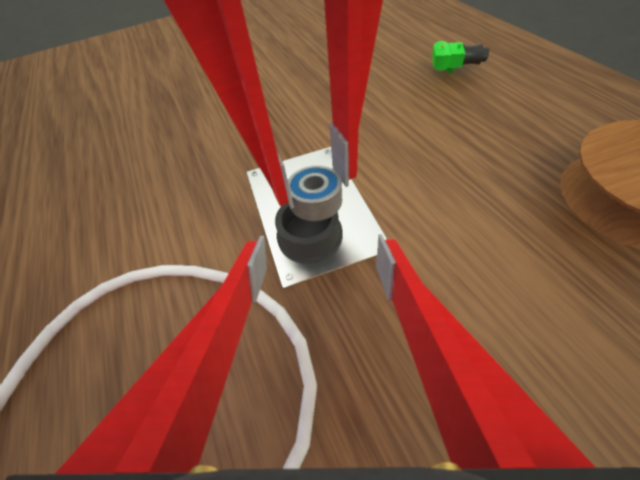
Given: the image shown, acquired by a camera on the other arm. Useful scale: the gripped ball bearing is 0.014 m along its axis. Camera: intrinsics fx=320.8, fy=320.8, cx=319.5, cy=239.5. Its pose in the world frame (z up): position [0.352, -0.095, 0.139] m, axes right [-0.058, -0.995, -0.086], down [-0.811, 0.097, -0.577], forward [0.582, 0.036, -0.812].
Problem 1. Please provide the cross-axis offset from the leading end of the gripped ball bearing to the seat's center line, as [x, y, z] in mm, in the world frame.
[-1.2, 7.2, 0.0]

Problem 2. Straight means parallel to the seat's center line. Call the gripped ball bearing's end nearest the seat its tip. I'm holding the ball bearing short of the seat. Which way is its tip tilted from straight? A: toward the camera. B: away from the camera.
A

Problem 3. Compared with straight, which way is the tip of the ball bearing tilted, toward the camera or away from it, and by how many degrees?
Toward the camera, 3.7°

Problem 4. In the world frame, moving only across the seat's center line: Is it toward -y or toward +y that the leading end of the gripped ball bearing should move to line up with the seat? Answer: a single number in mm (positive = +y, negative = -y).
7

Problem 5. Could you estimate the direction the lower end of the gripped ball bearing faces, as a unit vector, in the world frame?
[-0.06, 0.00, -1.00]

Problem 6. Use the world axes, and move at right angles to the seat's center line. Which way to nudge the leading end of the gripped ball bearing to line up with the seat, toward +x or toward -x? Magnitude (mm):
-x, 1 mm

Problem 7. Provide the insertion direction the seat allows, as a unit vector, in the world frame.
[0.00, 0.00, -1.00]

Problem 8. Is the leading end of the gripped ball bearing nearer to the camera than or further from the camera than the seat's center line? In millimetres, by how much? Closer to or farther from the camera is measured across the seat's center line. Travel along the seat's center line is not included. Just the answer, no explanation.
further, 1 mm
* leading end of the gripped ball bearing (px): (316, 201)
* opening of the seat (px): (306, 217)
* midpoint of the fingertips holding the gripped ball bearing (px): (314, 187)
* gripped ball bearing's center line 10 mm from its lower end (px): (314, 188)
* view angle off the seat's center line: 40.1°
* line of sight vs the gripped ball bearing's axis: 46.3°
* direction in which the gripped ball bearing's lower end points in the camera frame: [0.09, 0.63, 0.77]
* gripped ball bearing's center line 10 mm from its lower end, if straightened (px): (314, 189)
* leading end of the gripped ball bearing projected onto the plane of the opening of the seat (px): (318, 214)
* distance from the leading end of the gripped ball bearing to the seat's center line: 7 mm
